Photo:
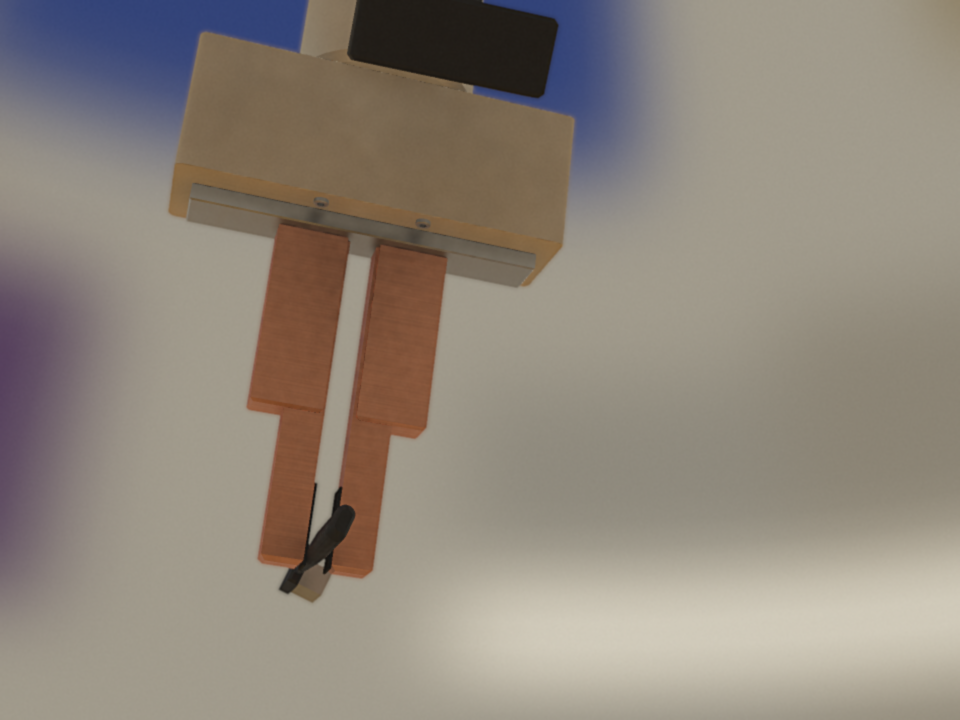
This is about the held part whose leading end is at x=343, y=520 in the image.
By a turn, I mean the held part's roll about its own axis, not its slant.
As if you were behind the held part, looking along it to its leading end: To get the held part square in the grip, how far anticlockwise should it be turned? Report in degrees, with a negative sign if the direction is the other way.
-18.0

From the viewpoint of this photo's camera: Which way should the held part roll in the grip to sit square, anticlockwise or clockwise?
Anticlockwise

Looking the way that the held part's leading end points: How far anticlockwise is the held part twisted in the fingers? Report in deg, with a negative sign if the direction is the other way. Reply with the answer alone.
+18.0

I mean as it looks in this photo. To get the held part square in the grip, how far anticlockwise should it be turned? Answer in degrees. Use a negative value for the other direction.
+18.0
